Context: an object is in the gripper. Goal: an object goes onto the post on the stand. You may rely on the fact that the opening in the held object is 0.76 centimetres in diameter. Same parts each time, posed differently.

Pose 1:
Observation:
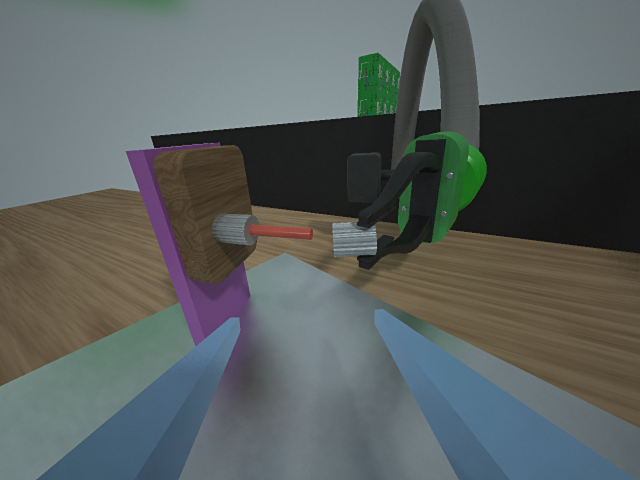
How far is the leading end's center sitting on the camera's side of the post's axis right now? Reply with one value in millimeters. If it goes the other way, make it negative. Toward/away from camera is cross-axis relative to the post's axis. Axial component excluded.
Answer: -2.2

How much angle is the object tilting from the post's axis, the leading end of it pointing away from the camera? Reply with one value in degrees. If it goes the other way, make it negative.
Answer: -10
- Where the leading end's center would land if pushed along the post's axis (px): [312, 238]

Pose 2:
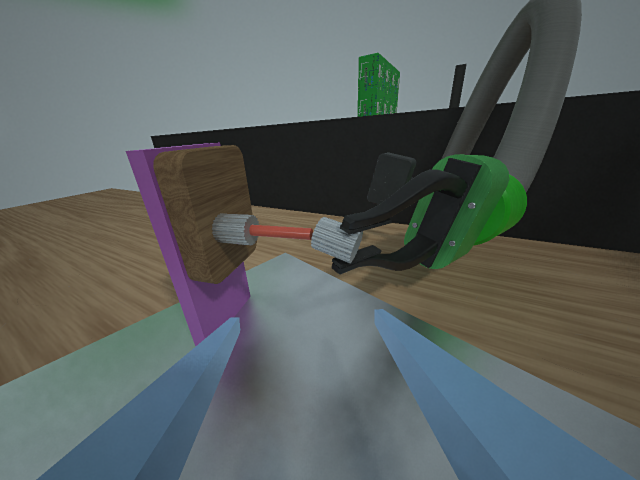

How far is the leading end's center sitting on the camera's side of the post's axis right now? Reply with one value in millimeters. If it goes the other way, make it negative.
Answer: +0.5

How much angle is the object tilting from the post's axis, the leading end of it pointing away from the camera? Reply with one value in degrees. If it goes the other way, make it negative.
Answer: +5
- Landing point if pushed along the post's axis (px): [311, 232]

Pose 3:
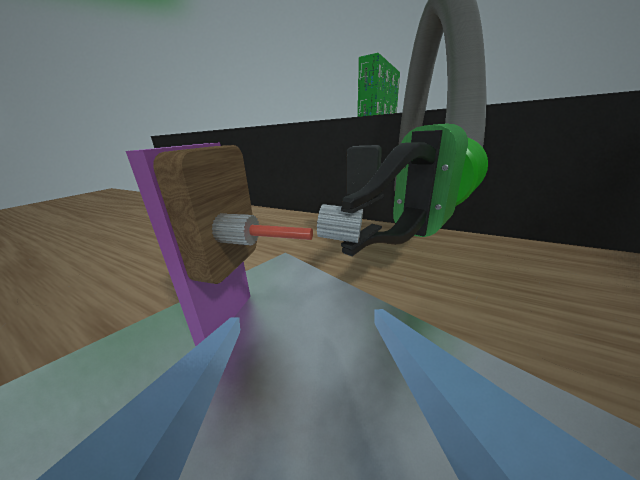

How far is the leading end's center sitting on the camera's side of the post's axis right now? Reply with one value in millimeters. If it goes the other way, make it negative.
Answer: -2.5

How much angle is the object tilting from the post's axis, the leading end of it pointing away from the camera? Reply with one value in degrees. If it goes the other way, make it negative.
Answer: -2
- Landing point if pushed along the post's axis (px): [313, 220]

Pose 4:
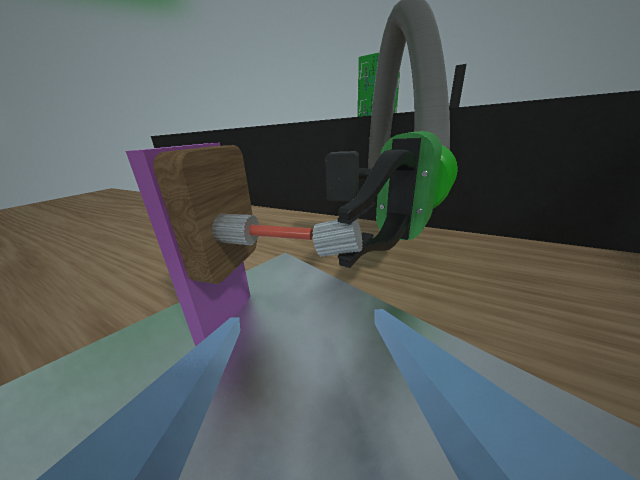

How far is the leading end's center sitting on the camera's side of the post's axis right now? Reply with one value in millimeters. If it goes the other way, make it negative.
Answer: -1.5

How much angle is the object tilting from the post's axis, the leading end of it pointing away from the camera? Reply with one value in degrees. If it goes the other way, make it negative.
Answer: +7
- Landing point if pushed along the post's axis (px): [311, 239]

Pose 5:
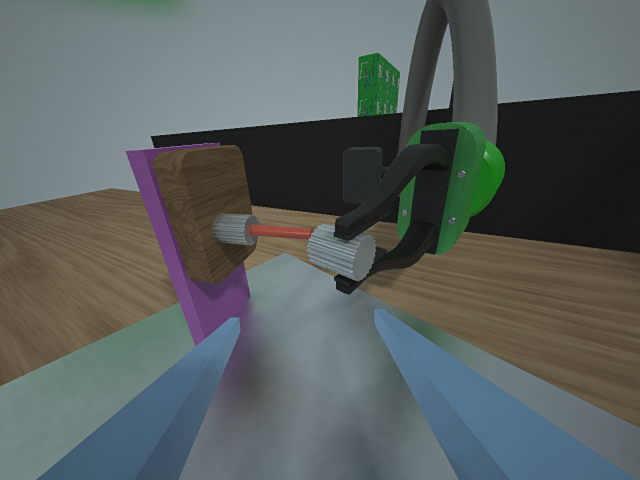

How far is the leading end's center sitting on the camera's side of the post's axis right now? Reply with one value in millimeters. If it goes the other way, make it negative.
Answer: +26.2

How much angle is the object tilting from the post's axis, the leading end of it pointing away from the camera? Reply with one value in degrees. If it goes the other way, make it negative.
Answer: +22
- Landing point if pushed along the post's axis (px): [296, 242]
